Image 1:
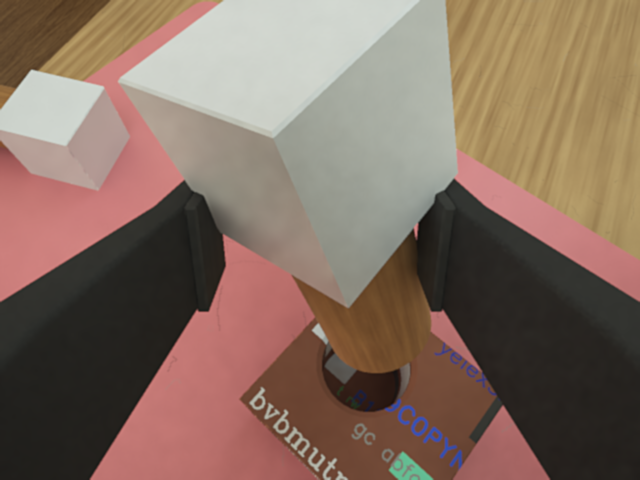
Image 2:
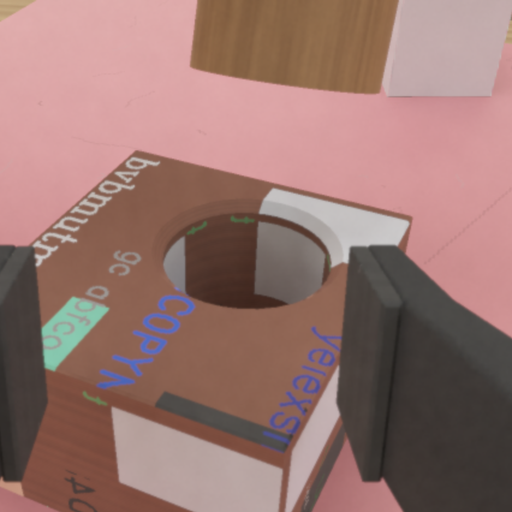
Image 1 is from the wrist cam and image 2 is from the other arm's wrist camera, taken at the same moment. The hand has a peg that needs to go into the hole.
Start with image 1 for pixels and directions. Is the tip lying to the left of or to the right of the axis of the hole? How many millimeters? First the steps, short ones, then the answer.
Tip at [378, 323], hole at [366, 363]
Gap along the axis ≈ 32.6 mm
Pushed straight in, it lands at [367, 350]
Its miss has a component of 0.9 px to the right
Scale that way ≈ 2.79 px/mm
Offset = 0.9 / 2.79 = 0.3 mm
Final answer: 0.3 mm right
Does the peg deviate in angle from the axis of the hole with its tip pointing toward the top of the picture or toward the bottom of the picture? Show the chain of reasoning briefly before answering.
Tip at [378, 323]
50 mm back along its center line: [337, 213]
If it were straight, that would be at [408, 250]
The difference has a component of 44.6 px toward the top of the picture
At about 4.19 px/mm, that's 44.6 / 4.19 = 10.6 mm
Its rear end leans asin(10.6 / 50) = 12° that way, so its tip points toward the bottom of the picture
Final answer: Down
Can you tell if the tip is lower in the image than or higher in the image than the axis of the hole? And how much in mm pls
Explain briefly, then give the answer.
Tip at [378, 323], hole at [366, 363]
Gap along the axis ≈ 32.6 mm
Pushed straight in, it lands at [367, 350]
Its miss has a component of 13.8 px toward the top of the picture
Scale that way ≈ 2.81 px/mm
Offset = 13.8 / 2.81 = 4.9 mm
Final answer: 4.9 mm higher
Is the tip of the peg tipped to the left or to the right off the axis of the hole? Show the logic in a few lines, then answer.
Tip at [378, 323]
50 mm back along its center line: [337, 213]
If it were straight, that would be at [408, 250]
The difference has a component of 66.4 px to the left
At about 4.73 px/mm, that's 66.4 / 4.73 = 14.0 mm
Its rear end leans asin(14.0 / 50) = 16° that way, so its tip points to the right
Final answer: Right
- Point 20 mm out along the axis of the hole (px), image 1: [373, 350]
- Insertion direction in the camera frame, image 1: [-0.01, 0.45, 0.89]
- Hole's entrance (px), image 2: [247, 249]
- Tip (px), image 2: [284, 79]
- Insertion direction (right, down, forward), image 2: [0.01, 0.74, 0.67]
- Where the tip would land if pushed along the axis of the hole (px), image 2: [272, 246]
